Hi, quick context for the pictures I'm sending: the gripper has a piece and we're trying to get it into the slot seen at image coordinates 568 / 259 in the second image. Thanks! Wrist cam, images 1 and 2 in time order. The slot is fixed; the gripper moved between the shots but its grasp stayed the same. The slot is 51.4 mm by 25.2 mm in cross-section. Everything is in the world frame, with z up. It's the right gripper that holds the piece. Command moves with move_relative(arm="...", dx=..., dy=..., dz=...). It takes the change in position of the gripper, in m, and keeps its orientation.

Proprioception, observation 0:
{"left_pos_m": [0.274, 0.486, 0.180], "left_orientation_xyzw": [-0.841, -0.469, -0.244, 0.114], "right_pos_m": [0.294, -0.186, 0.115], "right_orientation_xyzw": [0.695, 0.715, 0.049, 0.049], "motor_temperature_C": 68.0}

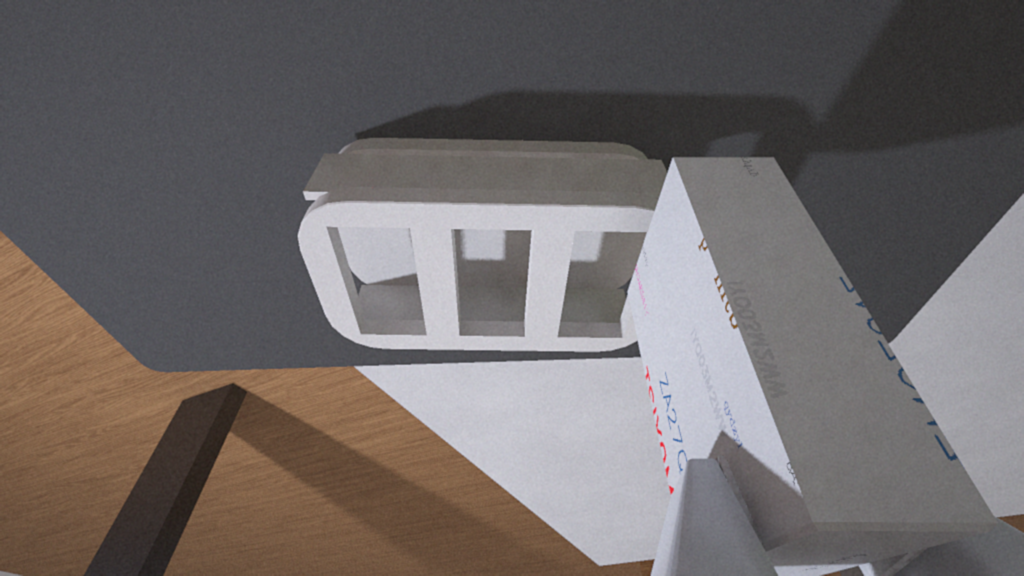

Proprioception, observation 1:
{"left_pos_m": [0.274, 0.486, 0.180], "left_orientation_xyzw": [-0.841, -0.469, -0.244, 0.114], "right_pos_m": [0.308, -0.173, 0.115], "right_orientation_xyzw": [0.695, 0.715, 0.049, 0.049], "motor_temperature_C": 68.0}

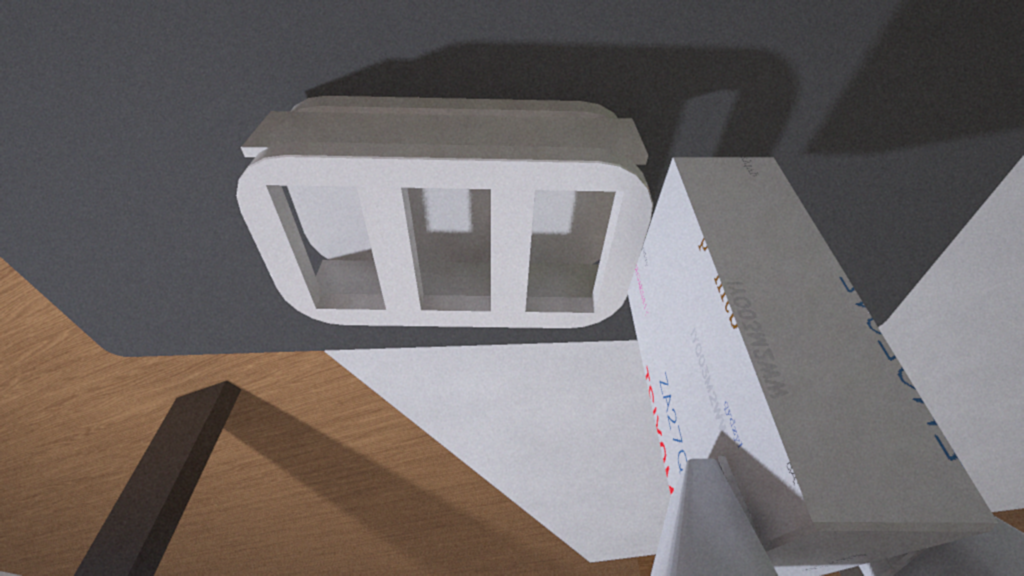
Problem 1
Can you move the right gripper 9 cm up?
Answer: move_relative(arm="right", dx=0.000, dy=0.000, dz=0.090)

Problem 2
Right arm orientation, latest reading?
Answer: [0.695, 0.715, 0.049, 0.049]

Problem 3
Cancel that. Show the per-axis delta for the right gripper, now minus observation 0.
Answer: [0.014, 0.013, 0.000]

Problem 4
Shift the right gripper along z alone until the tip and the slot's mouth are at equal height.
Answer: move_relative(arm="right", dx=0.000, dy=0.000, dz=-0.013)
